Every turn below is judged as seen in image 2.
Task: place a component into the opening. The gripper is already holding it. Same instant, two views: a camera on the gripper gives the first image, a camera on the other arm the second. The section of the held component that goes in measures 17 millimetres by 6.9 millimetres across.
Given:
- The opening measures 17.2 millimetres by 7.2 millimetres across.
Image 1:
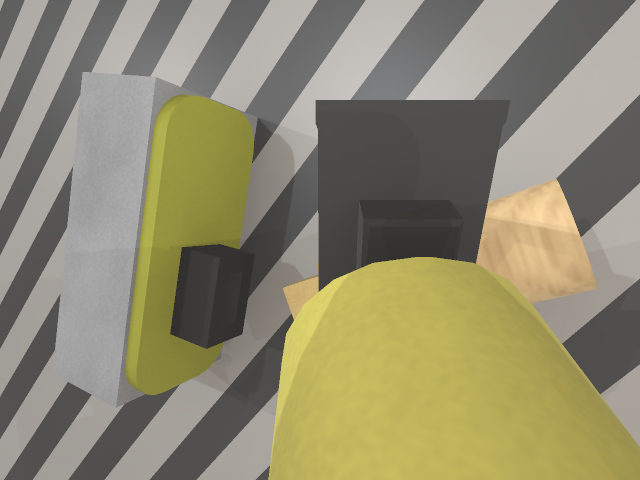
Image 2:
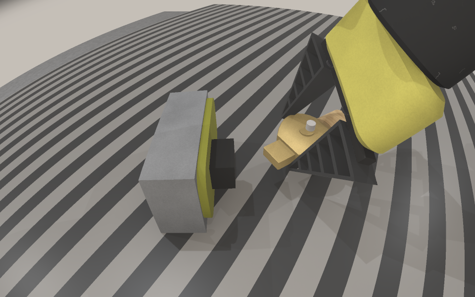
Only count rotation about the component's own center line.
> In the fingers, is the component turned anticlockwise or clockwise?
anticlockwise
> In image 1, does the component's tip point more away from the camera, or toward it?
away
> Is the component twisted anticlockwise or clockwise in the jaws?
anticlockwise
